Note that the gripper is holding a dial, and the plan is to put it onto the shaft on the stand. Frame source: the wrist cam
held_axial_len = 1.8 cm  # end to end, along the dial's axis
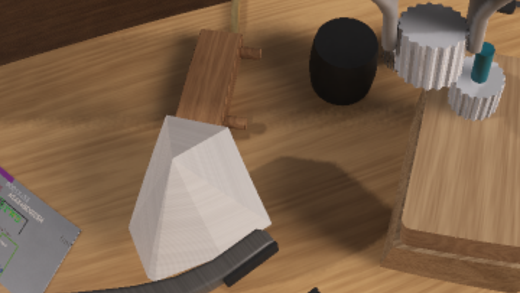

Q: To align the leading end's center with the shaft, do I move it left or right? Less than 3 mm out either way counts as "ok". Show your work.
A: Leading end at (428, 65), shaft at (486, 49)
Gap along the axis ≈ 17.8 mm
Pushed straight on, it lands at (424, 93)
Its miss has a component of 51.7 px left
Scale that way ≈ 2.58 px/mm
Offset = 51.7 / 2.58 = 20.0 mm
So: Right

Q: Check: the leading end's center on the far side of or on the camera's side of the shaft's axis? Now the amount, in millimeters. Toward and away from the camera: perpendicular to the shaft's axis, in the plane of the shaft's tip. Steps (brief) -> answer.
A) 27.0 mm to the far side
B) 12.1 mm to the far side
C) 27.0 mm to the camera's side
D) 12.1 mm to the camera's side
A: Leading end at (428, 65), shaft at (486, 49)
Gap along the axis ≈ 17.8 mm
Pushed straight on, it lands at (424, 93)
Its miss has a component of 55.8 px towards the camera
Scale that way ≈ 2.07 px/mm
Offset = 55.8 / 2.07 = 27.0 mm
So: C

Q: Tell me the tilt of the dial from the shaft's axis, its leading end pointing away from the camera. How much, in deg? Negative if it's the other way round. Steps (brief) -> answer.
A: If it were straight, the dial would be seen about 37° from end-on
It's seen about 46° from end-on
Its tail end leans 46 - 37 = 9° away from the camera, so its leading end points towards the camera
So: -9

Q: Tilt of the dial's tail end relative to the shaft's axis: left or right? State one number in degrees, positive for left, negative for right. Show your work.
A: Leading end at (428, 65)
10 mm back along its center line: (431, 43)
If it were straight, that would be at (430, 47)
The difference has a component of 0.2 px right
At about 3.02 px/mm, that's 0.2 / 3.02 = 0.1 mm
Its tail end leans asin(0.1 / 10) = 1° that way, so its leading end points left
So: -1

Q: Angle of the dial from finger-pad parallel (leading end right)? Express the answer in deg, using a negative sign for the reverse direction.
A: -2

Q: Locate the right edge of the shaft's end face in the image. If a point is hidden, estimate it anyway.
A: (495, 50)

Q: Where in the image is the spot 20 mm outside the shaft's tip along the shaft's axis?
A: (494, 15)

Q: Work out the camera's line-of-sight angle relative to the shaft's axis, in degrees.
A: 40°

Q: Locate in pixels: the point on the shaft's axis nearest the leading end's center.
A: (493, 19)
